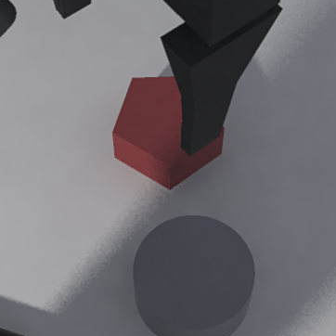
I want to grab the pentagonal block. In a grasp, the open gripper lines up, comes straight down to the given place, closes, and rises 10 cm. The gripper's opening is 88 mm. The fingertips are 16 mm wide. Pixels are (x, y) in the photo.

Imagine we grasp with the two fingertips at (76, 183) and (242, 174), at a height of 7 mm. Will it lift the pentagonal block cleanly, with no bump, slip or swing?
No
